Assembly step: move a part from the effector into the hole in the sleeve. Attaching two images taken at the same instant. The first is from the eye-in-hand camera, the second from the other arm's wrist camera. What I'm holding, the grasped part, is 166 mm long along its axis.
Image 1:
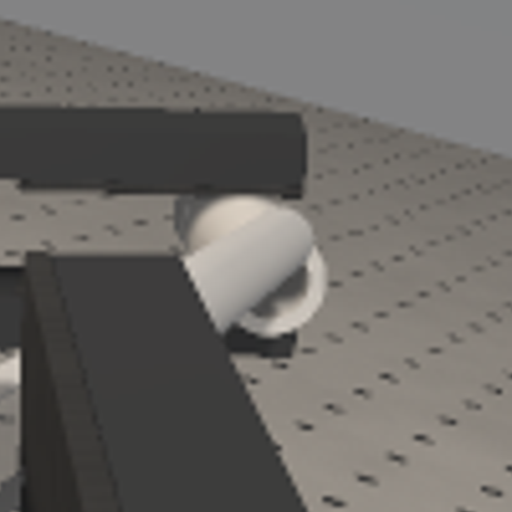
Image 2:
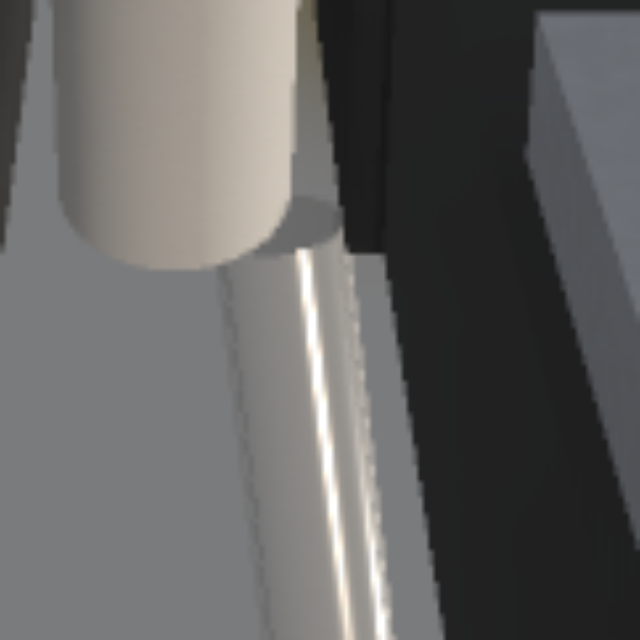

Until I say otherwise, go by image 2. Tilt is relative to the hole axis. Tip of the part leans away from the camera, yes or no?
Yes
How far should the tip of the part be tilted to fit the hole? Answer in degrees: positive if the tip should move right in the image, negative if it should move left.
+7.4°
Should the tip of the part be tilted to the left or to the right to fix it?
The tip should be tilted to the right.
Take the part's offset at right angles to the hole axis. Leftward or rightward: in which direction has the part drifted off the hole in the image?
Rightward
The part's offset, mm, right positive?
6.2 mm
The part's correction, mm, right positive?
-6.2 mm
